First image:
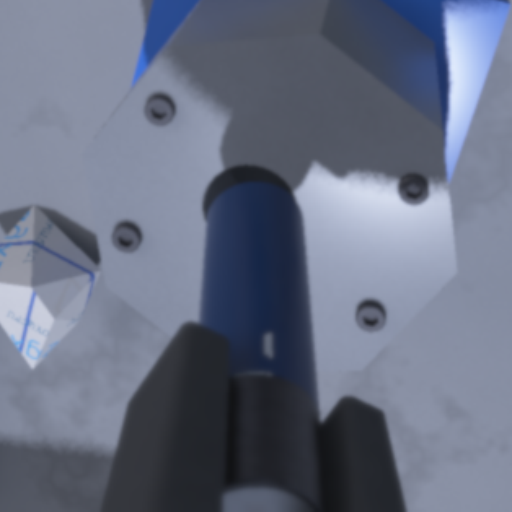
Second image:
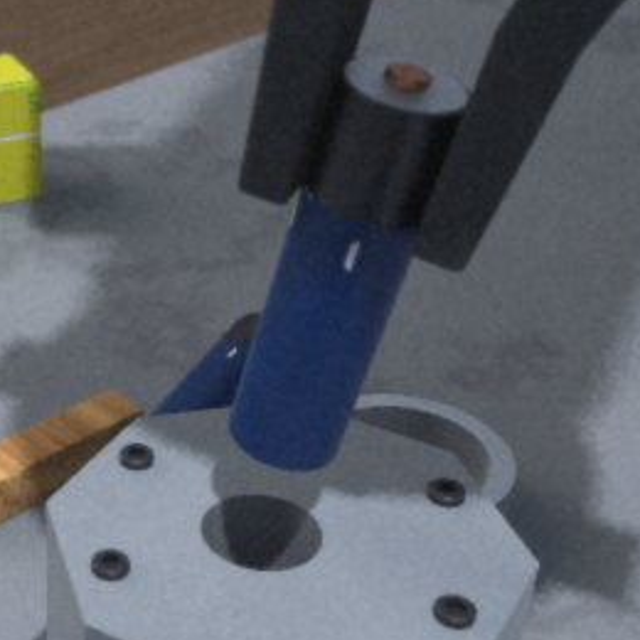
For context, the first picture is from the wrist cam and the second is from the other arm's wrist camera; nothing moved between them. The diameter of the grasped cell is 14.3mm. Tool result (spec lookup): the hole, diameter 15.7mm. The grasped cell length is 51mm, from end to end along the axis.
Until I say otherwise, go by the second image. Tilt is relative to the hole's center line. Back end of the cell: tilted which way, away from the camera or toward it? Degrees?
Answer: Toward the camera, 4°

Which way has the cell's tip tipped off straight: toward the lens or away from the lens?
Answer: Away from the lens, by 4°.

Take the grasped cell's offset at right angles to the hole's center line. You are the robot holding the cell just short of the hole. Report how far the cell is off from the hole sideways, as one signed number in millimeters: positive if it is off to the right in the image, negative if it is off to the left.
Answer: +1 mm

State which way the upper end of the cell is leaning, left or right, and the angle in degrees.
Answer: Right, 10 degrees

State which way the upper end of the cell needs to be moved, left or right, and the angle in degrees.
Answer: Left, 10 degrees

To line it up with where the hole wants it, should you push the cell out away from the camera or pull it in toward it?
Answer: Pull in

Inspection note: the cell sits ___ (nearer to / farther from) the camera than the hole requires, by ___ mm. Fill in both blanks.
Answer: Farther from, 5 mm

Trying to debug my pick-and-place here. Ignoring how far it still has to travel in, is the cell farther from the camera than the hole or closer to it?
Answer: Farther
